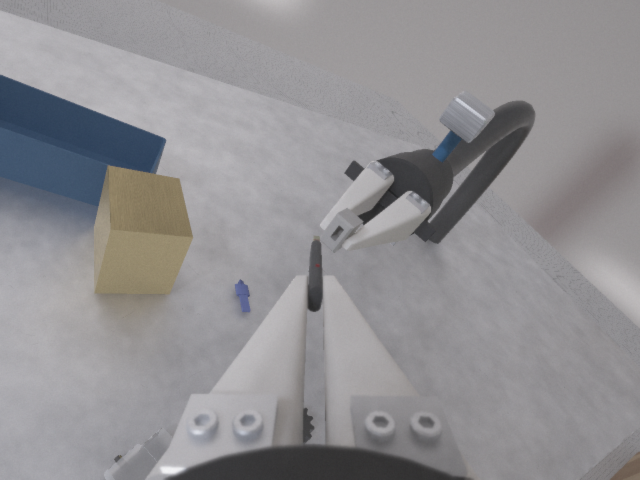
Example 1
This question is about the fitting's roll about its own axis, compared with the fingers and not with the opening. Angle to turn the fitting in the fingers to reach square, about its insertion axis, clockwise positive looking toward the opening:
-8.1°
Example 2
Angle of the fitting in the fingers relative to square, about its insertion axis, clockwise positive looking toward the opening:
+8.1°
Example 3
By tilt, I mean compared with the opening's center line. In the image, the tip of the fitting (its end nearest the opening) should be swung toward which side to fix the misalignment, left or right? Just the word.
right
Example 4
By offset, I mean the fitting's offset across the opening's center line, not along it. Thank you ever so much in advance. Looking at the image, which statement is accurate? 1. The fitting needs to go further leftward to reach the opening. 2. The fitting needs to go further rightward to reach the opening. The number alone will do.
2
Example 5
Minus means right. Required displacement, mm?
-2.9 mm
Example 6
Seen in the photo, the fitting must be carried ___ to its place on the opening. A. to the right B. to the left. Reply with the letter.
A
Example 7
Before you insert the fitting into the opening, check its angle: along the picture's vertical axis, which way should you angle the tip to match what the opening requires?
Down
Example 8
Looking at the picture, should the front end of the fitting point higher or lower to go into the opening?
lower
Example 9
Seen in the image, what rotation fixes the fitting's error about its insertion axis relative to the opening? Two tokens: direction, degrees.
clockwise 26.1
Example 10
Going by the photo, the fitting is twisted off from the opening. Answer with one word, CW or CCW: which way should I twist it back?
CW
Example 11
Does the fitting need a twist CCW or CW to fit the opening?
It needs a 26.1° twist CW.
